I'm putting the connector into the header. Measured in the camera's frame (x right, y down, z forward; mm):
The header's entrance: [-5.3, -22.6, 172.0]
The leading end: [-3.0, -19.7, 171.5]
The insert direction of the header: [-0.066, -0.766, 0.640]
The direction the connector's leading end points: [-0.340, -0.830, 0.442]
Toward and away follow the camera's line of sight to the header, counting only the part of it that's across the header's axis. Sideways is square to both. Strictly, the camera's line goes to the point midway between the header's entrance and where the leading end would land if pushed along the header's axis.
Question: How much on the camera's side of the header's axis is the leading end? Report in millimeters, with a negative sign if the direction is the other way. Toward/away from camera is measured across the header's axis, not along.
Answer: -1.6

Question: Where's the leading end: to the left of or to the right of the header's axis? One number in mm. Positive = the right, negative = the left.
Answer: 2.1

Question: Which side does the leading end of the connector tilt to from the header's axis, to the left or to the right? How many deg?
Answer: Left, 16°

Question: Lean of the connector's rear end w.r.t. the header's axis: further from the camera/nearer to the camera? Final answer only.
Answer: Further
